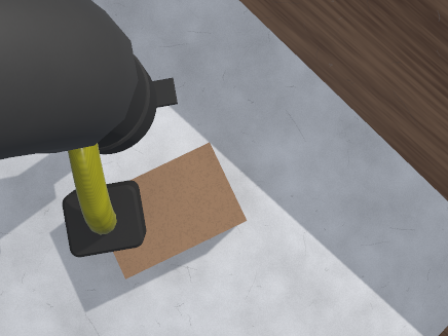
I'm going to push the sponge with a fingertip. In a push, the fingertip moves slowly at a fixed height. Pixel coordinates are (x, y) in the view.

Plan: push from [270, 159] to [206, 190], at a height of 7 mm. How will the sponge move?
It slides along with almost no turn.

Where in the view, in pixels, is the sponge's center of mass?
[169, 209]
